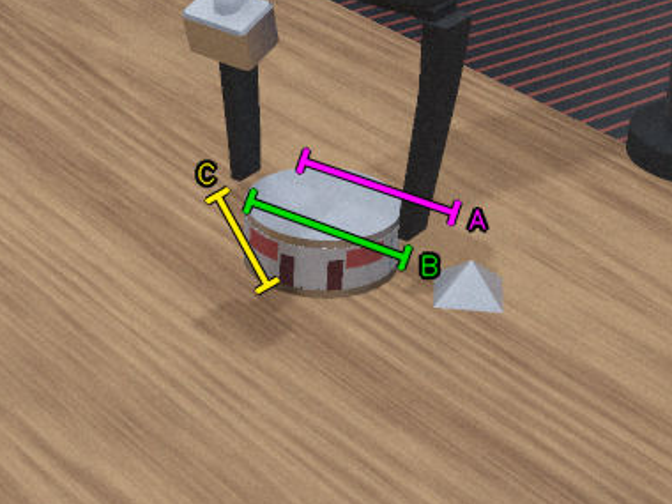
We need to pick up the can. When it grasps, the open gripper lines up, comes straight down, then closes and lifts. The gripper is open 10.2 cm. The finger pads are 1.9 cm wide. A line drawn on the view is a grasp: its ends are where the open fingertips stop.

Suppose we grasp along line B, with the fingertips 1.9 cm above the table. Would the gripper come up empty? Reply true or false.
false
